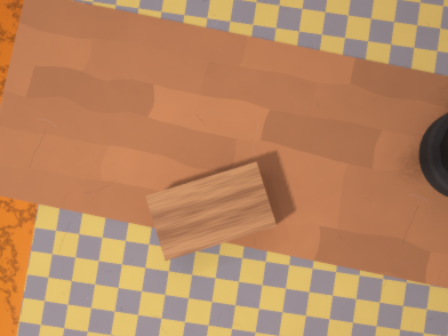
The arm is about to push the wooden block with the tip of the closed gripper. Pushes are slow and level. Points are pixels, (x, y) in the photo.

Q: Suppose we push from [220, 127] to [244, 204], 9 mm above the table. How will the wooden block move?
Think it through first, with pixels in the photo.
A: In the photo, it goes mostly down.
The center of mass is at [212, 211].
The push's line passes right of the center of mass.
Pushing down, right of the center of mass, turns it clockwise.
Answer: It slides, and turns clockwise by about 30° (seen from above).
